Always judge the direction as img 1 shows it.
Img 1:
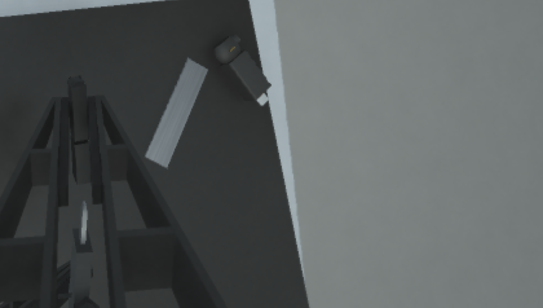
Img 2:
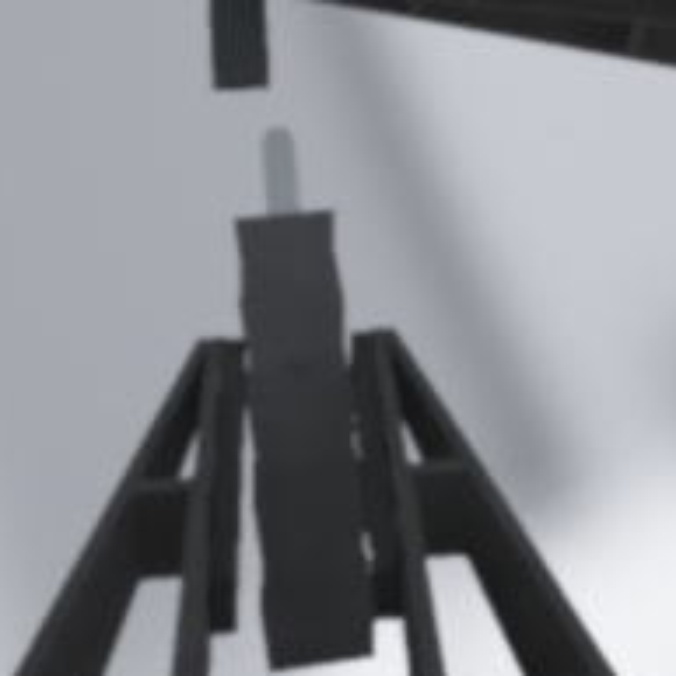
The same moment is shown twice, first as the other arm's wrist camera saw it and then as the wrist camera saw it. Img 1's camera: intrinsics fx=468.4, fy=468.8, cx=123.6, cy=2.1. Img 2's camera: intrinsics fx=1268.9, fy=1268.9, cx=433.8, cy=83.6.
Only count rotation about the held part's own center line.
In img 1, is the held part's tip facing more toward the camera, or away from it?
toward
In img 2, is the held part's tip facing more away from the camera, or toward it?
away
